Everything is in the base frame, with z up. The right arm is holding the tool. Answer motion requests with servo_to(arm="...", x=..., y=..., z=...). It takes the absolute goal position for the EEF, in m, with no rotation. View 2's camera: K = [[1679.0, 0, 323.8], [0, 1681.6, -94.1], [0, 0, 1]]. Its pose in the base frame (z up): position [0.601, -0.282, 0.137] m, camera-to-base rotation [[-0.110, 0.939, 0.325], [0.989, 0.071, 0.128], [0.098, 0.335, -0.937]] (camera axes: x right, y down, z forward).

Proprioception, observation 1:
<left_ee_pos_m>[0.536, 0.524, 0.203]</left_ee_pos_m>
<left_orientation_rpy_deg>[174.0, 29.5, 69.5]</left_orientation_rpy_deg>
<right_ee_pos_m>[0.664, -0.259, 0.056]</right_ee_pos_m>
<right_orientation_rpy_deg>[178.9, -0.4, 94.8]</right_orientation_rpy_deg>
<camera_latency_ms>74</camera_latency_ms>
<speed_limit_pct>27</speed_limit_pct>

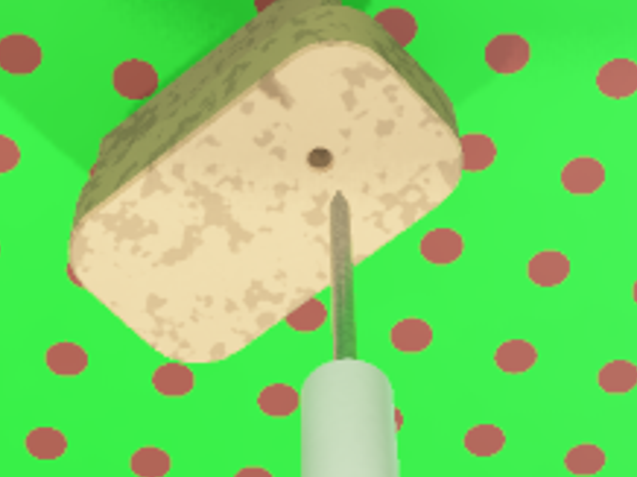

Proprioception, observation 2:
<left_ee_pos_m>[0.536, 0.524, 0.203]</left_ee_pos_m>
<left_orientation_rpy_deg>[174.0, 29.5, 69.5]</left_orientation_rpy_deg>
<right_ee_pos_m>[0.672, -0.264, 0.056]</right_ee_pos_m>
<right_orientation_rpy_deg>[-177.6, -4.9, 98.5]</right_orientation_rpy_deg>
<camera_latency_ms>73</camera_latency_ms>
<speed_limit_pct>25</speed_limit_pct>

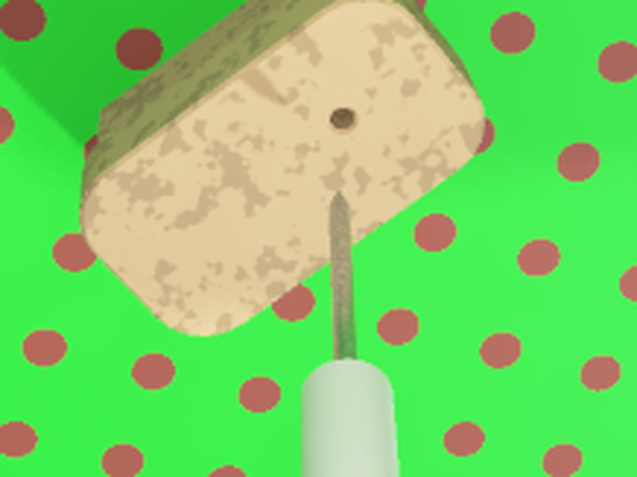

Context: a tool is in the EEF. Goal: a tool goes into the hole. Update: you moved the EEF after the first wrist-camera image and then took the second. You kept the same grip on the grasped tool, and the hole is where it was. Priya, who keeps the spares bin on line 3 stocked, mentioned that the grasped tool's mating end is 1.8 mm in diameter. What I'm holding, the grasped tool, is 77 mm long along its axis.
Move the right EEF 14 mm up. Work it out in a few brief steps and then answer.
Now at [0.672, -0.264, 0.056]
Move by [0.000, 0.000, 0.014]
x: 0.672 + 0.000 = 0.672
y: -0.264 + 0.000 = -0.264
z: 0.056 + 0.014 = 0.070
=> servo_to(arm="right", x=0.672, y=-0.264, z=0.070)
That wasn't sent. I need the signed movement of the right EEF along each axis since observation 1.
[0.008, -0.005, 0.000]
